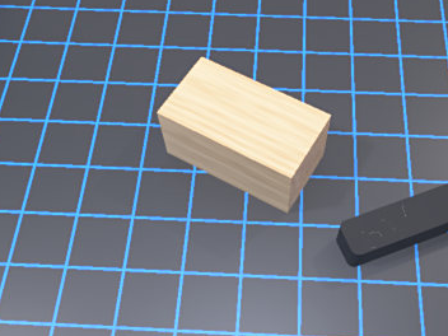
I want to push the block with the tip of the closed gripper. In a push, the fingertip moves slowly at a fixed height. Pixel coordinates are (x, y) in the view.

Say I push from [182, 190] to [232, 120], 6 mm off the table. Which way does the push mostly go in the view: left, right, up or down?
up

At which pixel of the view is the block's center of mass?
[244, 134]

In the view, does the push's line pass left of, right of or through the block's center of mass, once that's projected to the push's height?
Left of it

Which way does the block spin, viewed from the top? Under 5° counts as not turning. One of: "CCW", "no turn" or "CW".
CW
